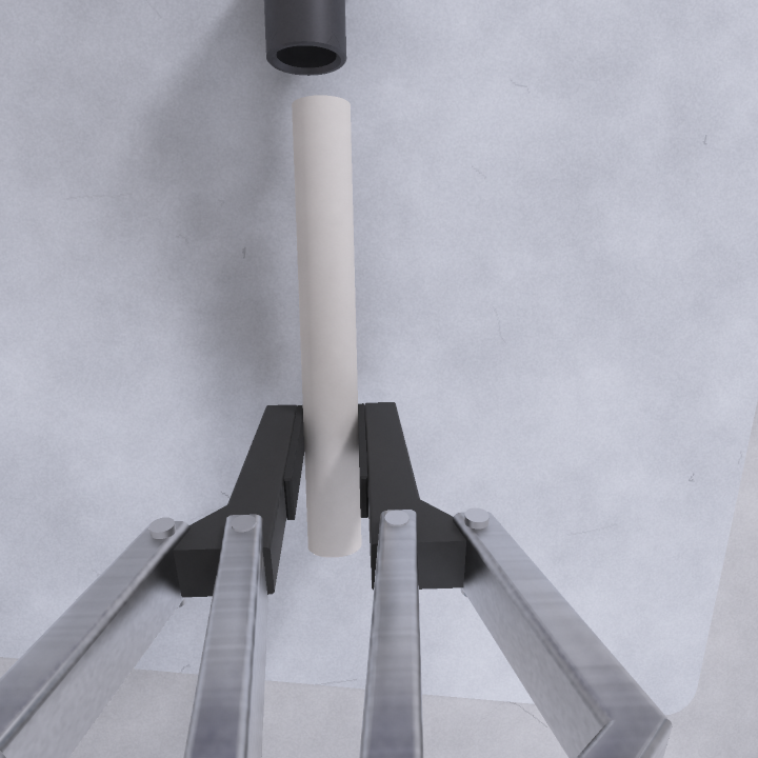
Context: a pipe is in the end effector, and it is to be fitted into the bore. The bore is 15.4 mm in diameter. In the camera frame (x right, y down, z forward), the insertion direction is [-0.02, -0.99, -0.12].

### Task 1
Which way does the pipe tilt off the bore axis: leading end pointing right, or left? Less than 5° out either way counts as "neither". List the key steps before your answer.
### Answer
Leading end at (321, 105)
50 mm back along its center line: (327, 303)
If it were straight, that would be at (327, 303)
The difference has a component of 0.0 px right
At about 3.78 px/mm, that's 0.0 / 3.78 = 0.0 mm
Its tail end leans asin(0.0 / 50) = 0° that way
Answer: neither
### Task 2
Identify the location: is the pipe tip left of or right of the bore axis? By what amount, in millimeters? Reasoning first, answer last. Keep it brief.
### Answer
Leading end at (321, 105), bore at (306, 60)
Gap along the axis ≈ 11.6 mm
Pushed straight in, it lands at (319, 57)
Its miss has a component of 13.0 px right
Scale that way ≈ 3.95 px/mm
Offset = 13.0 / 3.95 = 3.3 mm
Answer: 3.3 mm right
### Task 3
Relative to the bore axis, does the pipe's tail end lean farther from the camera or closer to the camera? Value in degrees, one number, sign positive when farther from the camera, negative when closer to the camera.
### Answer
0
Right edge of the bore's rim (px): (336, 61)
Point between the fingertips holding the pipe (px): (331, 421)
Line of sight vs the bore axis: 69°
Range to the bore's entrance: 17.3 cm
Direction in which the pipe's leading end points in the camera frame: [-0.02, -0.99, -0.12]
